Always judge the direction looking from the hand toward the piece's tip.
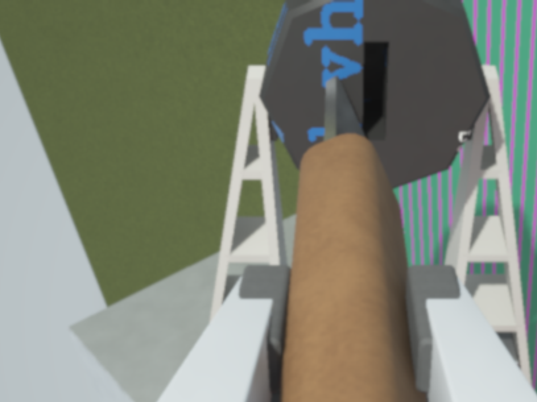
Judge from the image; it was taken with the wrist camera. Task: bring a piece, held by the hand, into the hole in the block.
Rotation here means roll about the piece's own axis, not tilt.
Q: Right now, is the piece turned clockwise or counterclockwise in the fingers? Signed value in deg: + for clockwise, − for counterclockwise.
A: -23.1
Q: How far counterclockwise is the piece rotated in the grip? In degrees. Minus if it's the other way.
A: 23.1
